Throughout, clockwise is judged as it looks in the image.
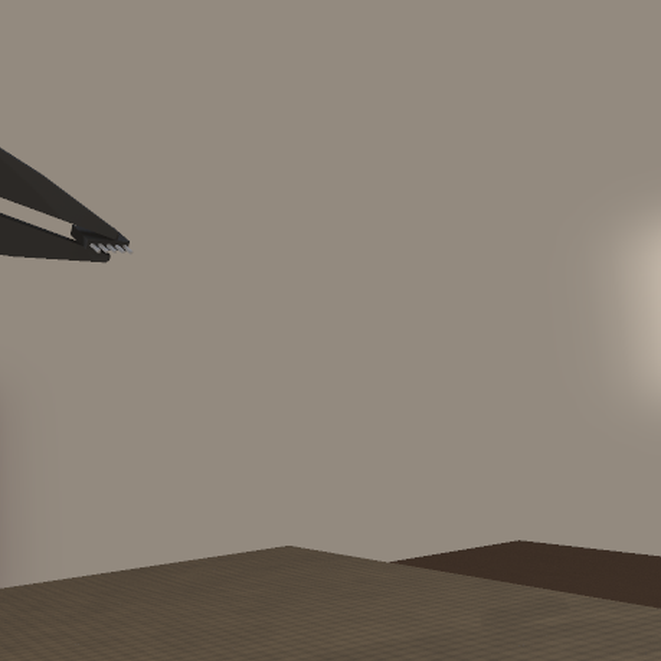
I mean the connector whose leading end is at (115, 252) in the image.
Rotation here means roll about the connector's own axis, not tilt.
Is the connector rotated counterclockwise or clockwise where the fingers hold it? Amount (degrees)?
Counterclockwise, 13°
